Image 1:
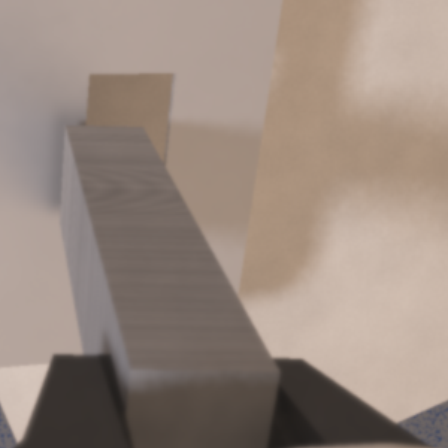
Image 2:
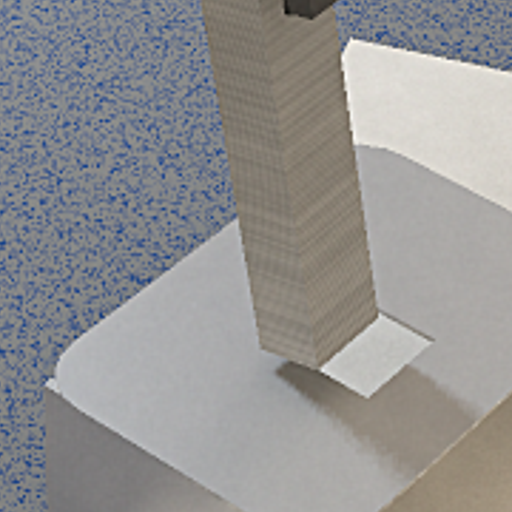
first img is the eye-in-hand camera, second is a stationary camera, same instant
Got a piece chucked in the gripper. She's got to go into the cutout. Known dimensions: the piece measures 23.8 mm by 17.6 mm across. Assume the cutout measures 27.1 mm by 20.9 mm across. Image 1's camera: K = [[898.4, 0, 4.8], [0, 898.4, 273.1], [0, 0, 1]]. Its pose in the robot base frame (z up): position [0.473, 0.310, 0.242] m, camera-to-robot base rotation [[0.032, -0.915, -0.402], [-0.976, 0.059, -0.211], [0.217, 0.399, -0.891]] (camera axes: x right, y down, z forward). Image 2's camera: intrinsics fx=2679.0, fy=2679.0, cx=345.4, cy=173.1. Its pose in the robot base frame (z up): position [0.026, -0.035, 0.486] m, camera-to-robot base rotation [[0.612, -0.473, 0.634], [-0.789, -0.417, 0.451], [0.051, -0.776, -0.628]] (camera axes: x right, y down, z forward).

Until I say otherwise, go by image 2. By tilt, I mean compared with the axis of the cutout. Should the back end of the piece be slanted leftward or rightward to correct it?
It should be slanted rightward.
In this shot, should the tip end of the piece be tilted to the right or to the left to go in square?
It should be tilted to the left.
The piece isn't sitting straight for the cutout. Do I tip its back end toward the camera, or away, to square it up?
Toward
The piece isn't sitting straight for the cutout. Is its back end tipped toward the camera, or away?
Away
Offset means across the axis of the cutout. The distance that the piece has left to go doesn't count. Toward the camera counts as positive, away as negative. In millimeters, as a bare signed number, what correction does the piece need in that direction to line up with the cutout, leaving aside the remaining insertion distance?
-2.5
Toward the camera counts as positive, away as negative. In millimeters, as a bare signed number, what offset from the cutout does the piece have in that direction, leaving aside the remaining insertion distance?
2.5
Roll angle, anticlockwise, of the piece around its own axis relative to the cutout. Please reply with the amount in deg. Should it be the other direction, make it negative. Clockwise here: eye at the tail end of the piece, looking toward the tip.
0.5
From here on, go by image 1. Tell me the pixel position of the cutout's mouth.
[127, 131]
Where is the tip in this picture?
[100, 176]
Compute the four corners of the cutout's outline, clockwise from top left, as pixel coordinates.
[89, 74], [175, 73], [163, 185], [81, 188]
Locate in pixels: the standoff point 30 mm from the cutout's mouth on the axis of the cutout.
[177, 169]
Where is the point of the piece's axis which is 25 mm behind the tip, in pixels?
[113, 215]
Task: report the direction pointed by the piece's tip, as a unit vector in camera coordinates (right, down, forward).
[-0.01, -0.42, 0.91]
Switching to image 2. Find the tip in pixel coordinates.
[319, 333]
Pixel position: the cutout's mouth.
[367, 348]
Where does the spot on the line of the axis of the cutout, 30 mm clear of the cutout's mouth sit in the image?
[374, 254]
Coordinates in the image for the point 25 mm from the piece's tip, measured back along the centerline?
[306, 247]
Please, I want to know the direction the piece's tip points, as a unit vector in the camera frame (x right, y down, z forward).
[0.12, 0.84, 0.53]
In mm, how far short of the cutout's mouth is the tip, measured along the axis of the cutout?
6.2 mm
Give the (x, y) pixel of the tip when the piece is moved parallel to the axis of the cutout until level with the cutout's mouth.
[318, 352]
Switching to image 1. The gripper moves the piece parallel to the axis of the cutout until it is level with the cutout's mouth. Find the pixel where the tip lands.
[92, 168]
